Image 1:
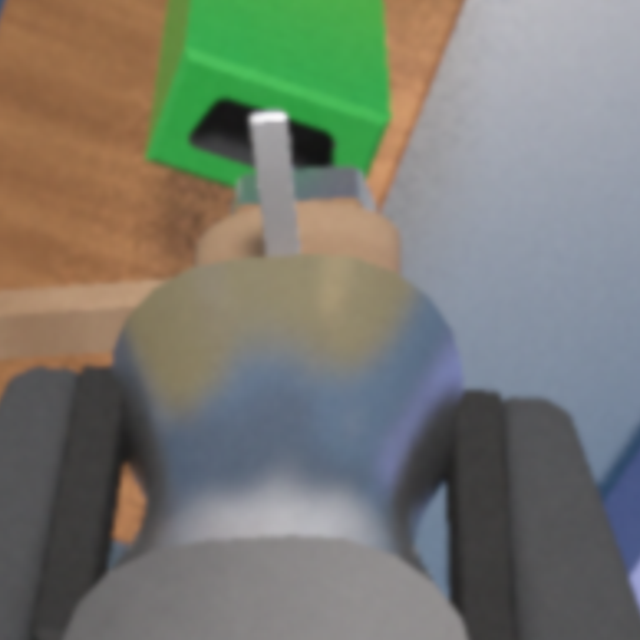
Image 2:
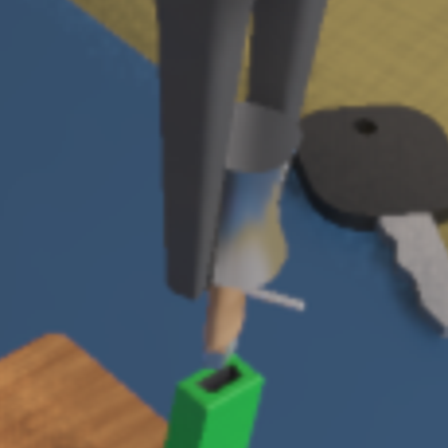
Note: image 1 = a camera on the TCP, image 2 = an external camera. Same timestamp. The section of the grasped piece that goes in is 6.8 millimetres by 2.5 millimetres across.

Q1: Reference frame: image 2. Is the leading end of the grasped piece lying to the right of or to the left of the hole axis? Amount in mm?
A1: 1 mm left
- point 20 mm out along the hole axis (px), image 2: [245, 274]
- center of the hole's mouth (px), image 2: [220, 379]
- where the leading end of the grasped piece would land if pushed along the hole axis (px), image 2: [213, 385]
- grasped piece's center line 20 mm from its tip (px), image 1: [286, 425]
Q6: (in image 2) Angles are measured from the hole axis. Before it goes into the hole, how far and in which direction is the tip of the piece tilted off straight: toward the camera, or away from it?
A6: 3.1° toward the camera
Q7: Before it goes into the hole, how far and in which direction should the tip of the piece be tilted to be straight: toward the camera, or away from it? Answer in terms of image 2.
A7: 3.1° away from the camera
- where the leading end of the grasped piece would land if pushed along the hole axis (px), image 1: [301, 147]
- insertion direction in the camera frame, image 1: [0.02, -0.47, 0.88]
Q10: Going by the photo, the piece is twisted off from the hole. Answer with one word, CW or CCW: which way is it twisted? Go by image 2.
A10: CCW
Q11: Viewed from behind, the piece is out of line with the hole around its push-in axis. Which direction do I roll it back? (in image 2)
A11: Clockwise
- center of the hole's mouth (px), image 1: [267, 141]
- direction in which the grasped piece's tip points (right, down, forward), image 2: [0.06, 0.78, 0.63]
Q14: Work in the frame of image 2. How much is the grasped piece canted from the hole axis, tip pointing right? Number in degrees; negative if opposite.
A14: 4.8
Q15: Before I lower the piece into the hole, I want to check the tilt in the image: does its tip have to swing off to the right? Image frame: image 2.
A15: No
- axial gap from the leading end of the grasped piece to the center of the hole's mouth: 6 mm
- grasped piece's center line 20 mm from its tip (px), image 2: [233, 241]
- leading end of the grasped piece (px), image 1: [301, 192]
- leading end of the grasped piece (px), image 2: [220, 356]
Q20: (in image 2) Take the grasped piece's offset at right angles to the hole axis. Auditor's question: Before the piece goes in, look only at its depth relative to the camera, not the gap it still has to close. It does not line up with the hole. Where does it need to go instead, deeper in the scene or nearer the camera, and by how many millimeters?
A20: Deeper in the scene, 1 mm
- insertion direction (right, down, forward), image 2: [0.00, 0.73, 0.69]
